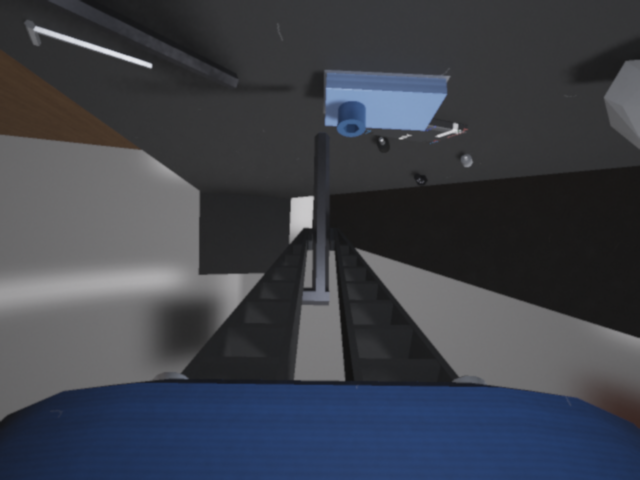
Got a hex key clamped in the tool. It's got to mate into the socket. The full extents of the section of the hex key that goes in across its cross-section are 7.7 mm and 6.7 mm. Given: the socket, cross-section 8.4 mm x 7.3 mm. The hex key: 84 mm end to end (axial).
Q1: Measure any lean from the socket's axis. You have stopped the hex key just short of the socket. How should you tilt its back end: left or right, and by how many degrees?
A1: Left, 3°
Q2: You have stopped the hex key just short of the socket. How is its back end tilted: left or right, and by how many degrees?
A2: Right, 3°
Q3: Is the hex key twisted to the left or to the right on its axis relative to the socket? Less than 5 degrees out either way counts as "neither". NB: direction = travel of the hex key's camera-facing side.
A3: neither
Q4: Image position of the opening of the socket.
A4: [351, 128]
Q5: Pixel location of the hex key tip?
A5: [322, 135]
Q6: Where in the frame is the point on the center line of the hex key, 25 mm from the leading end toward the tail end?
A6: [321, 181]
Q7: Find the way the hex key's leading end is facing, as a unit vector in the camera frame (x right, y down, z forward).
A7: [0.01, -0.98, 0.22]
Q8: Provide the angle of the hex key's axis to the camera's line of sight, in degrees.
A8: 57
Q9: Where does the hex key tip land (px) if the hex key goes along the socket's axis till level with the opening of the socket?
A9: [322, 130]
